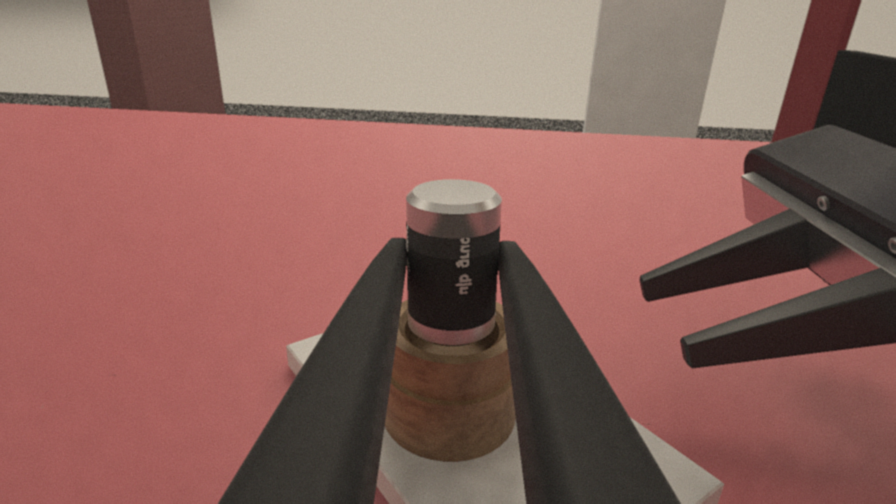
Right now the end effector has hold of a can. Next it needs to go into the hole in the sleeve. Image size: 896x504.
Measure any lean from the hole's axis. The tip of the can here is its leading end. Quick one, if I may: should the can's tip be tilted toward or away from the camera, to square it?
Away

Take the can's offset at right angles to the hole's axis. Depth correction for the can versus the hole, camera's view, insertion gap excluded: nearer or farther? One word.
farther
